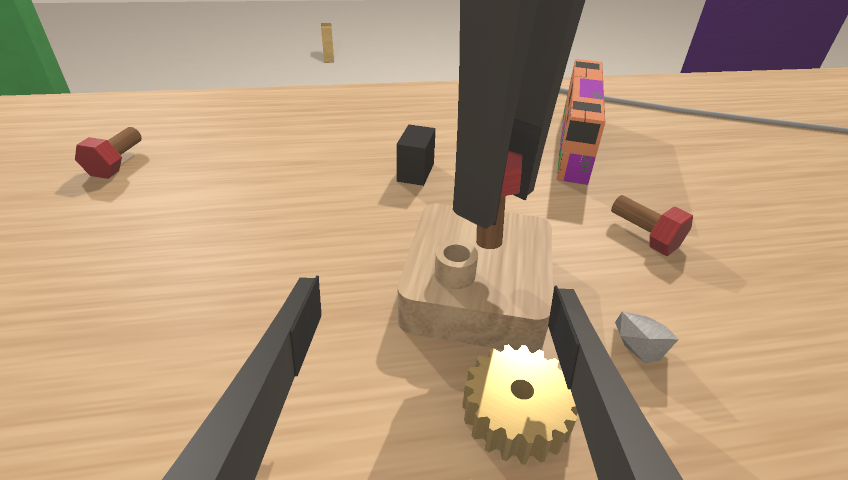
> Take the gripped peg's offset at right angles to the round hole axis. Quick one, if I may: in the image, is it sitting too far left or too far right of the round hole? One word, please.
right

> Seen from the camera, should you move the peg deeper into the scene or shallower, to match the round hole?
Shallower

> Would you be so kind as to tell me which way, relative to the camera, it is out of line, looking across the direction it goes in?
Away from the camera

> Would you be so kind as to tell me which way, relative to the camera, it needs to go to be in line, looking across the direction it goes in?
Toward the camera

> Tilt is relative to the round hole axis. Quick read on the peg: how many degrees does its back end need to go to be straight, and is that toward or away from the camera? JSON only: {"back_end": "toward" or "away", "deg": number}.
{"back_end": "toward", "deg": 5}
